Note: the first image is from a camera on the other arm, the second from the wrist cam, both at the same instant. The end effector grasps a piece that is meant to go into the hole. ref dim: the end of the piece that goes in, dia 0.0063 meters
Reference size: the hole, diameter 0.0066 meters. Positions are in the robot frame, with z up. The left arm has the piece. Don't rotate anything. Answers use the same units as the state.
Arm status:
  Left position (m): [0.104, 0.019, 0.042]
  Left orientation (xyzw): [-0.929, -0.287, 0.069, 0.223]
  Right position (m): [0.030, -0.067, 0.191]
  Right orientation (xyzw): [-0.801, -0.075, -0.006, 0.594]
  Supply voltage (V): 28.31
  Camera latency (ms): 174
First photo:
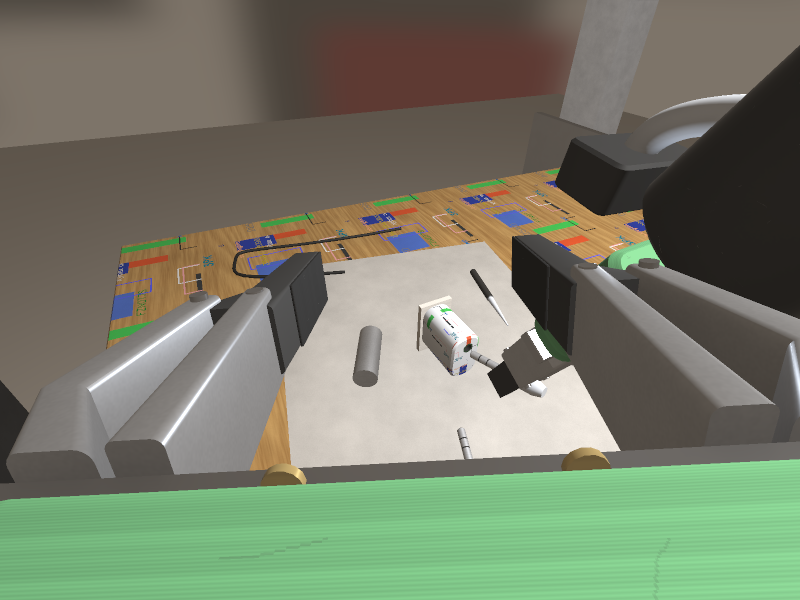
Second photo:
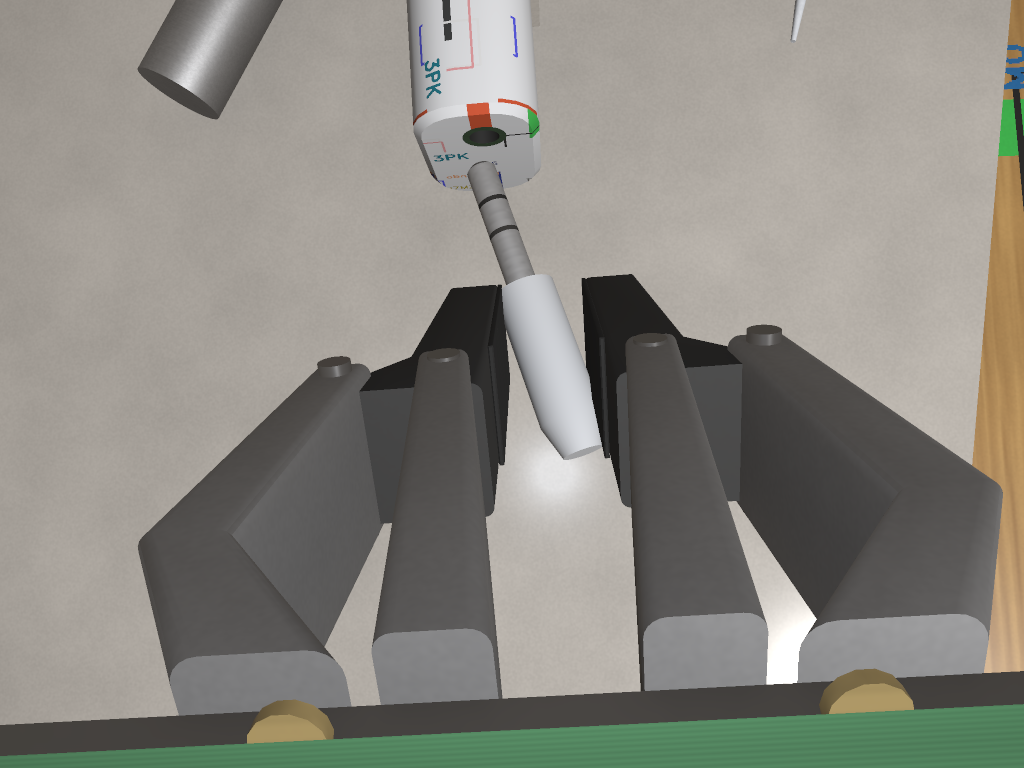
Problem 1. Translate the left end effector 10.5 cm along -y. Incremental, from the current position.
[0.000, -0.105, 0.000]
